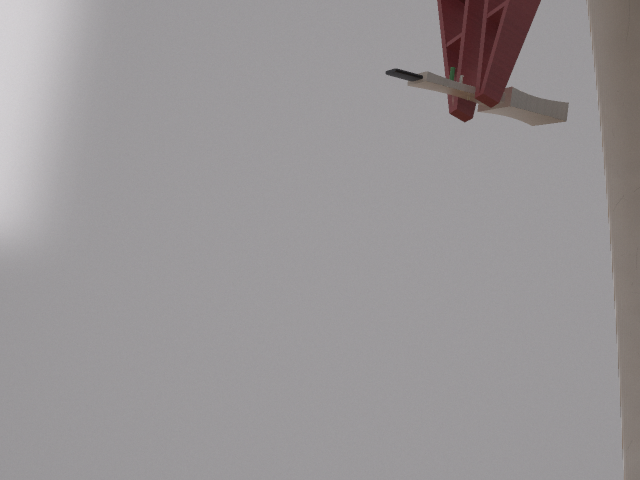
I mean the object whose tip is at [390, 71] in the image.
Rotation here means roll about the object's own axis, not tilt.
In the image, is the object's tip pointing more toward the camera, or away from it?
Toward
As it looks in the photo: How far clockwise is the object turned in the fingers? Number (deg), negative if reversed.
17
